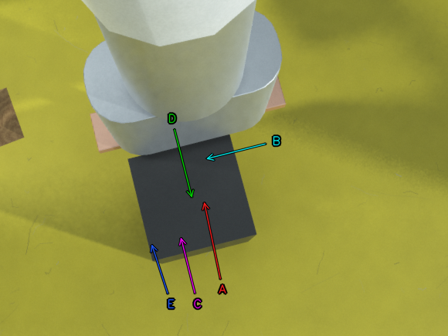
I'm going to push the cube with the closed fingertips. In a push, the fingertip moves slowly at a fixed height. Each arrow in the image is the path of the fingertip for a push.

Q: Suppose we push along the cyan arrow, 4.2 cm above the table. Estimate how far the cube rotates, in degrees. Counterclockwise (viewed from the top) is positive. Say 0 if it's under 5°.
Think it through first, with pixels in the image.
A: The push goes from [265, 143] to [207, 158].
In the image, it goes mostly left.
The center of mass is at [193, 203].
The push's line passes above the center of mass.
Pushing left, above the center of mass, turns it counterclockwise.
Answer: 18
